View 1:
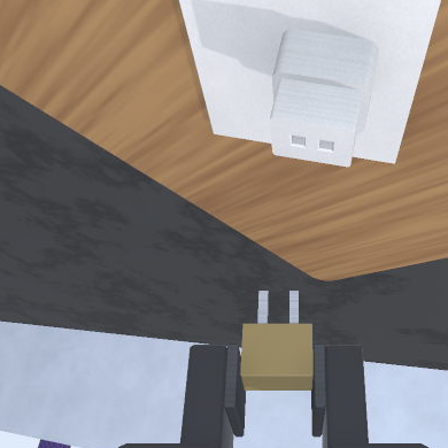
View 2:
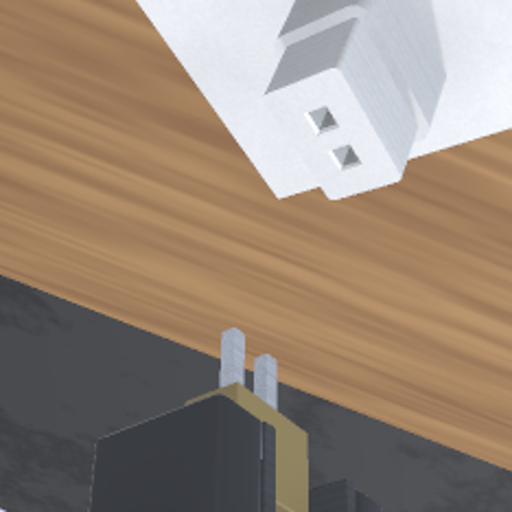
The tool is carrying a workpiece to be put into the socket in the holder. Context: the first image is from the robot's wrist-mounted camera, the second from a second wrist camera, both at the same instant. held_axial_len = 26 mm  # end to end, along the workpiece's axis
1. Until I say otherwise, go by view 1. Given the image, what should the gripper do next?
Swing the workpiece's rear end 9° left and 14° away from the camera, pivoting on its tip. Then guide it straight in.
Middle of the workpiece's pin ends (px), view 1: (278, 293)
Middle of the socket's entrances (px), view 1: (311, 143)
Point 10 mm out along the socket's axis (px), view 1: (304, 174)
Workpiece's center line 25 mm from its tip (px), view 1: (277, 379)
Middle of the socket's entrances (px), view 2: (333, 139)
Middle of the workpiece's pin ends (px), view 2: (249, 346)
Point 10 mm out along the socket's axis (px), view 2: (317, 180)
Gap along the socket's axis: 45 mm
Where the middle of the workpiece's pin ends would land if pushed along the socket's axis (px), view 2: (332, 139)
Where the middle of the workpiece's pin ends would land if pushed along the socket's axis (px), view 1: (311, 144)
